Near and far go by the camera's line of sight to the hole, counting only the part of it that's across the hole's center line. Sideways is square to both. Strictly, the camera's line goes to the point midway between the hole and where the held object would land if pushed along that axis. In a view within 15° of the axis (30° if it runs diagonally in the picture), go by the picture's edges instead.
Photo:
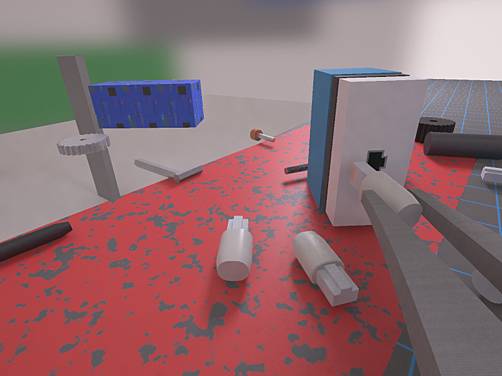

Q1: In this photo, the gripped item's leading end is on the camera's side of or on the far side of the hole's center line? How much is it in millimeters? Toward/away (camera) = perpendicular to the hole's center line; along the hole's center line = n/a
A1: Camera's side, 5 mm
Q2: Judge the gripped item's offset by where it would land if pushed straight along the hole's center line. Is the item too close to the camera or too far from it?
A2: Too close
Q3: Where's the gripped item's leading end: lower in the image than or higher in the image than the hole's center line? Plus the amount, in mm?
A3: Lower, 10 mm
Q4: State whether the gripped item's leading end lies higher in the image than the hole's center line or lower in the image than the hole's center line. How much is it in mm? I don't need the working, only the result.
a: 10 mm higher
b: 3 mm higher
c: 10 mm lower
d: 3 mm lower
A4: c
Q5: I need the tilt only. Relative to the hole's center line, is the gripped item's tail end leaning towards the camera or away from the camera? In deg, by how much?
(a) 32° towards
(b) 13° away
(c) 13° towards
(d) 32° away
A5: b
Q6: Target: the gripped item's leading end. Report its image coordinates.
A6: [356, 171]
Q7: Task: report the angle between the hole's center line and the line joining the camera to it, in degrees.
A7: 32°
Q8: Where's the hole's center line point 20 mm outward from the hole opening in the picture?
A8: [391, 177]
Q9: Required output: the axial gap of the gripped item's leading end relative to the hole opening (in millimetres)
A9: 3 mm
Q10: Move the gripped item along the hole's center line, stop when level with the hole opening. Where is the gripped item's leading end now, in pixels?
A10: [354, 169]
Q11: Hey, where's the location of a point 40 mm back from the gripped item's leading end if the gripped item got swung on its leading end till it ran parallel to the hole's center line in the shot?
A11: [391, 209]
